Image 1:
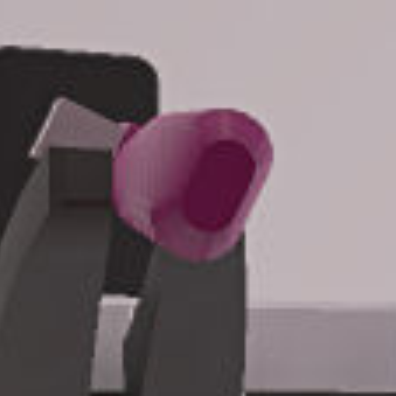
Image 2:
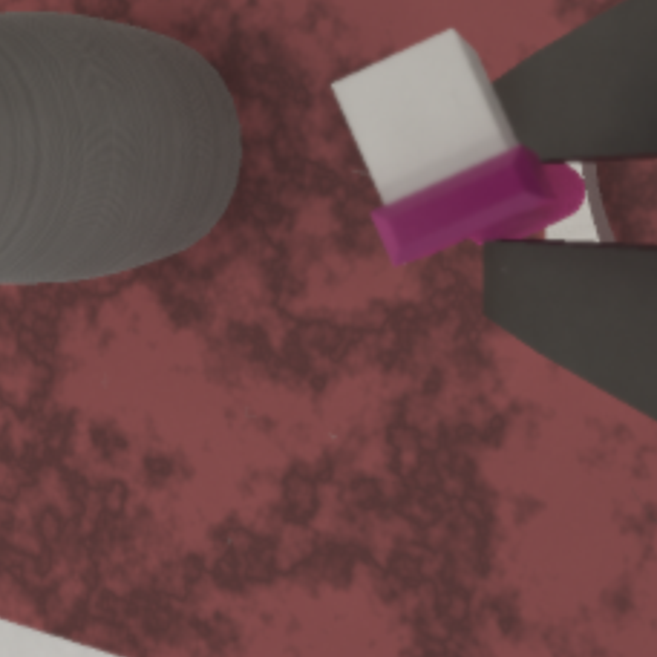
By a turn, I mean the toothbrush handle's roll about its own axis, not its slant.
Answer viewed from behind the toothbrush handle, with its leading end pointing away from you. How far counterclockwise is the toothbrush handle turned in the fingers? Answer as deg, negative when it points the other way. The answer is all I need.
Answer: 24.1

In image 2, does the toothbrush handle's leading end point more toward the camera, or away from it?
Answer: away
